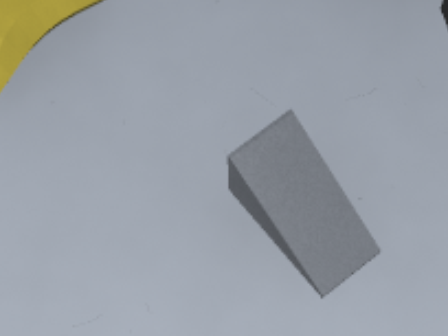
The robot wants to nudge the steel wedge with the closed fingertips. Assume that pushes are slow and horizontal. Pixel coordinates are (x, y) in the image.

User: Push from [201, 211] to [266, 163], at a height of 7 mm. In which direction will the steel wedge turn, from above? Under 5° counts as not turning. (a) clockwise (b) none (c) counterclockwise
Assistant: a

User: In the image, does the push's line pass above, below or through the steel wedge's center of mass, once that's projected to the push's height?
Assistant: Above it

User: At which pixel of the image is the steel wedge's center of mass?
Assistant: [292, 195]

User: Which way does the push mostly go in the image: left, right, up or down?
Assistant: right
